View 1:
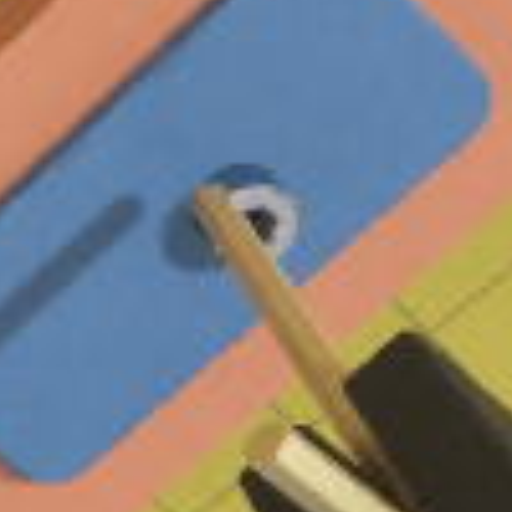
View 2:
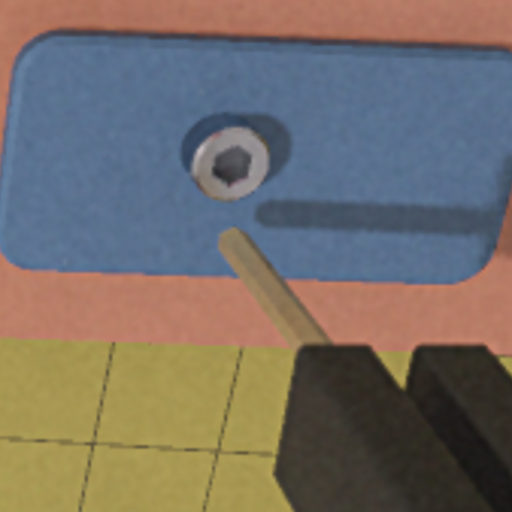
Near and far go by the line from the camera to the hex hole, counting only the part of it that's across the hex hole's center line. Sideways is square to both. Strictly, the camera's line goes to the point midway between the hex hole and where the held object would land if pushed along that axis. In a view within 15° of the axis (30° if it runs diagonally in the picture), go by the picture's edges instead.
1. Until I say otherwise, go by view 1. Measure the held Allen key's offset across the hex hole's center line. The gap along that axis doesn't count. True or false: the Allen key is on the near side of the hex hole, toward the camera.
True
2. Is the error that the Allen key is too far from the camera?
No
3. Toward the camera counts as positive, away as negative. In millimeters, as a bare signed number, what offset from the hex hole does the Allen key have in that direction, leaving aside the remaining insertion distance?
7
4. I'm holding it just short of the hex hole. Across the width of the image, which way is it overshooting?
To the left.
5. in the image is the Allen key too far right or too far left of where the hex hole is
too far left
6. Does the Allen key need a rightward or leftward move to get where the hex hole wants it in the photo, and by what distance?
Rightward, 2 mm
